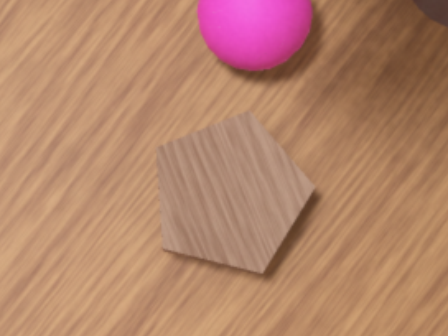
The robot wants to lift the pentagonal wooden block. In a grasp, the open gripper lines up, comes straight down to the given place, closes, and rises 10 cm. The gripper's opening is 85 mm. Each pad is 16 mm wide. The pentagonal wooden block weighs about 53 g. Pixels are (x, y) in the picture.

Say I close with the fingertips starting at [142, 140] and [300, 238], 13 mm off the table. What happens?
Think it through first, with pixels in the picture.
Way in: clear.
The fingers overlap it by 12 mm from their tips.
Width at the pads: 69 mm
Once gripped, the pads press on it head-on.
Weight: about 53 g
Center of mass: [227, 195], 3 mm horizontally from the middle of where it's gripped
The pads can hold that.
Answer: It's held firmly, and lifts cleanly.
